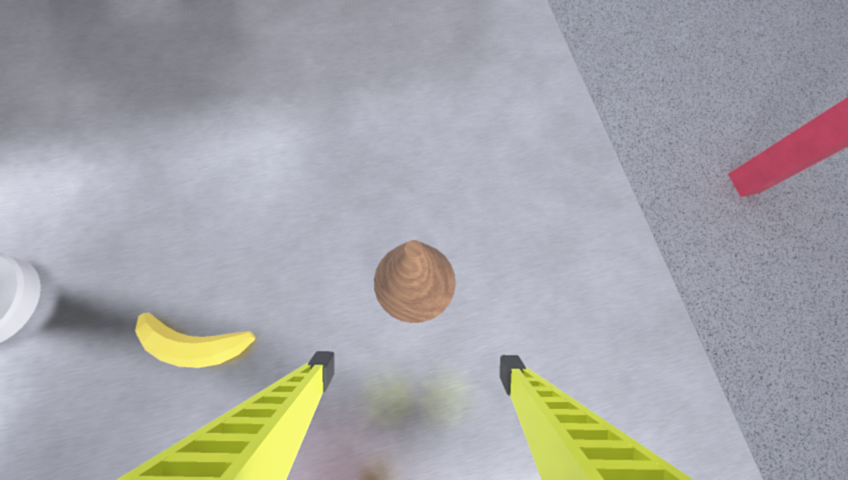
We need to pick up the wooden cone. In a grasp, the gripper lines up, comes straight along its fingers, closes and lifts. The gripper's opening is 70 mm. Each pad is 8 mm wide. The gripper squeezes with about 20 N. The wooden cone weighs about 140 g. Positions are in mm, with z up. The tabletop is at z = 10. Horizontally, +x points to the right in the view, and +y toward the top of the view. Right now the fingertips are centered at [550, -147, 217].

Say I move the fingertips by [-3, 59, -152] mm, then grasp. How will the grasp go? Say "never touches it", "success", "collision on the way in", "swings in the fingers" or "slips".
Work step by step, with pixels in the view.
Open fingertips: [372, 294] and [455, 295]
Their height above the table: 55 mm
Way in: clear.
The fingers overlap it by 3 mm from their tips.
They meet a corner or a slope.
That's too steep for friction to hold.
Answer: slips

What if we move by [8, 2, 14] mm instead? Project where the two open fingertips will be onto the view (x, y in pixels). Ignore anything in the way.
[348, 356] and [527, 360]

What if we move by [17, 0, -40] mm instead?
[382, 365] and [515, 367]

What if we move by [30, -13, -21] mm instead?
[406, 394] and [555, 397]

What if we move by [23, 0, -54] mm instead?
[396, 365] and [521, 368]

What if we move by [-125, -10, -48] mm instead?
[114, 384] and [247, 387]

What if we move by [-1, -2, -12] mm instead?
[337, 369] and [492, 372]

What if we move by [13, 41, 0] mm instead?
[368, 269] and [520, 272]

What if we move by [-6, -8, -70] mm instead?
[347, 379] and [466, 381]
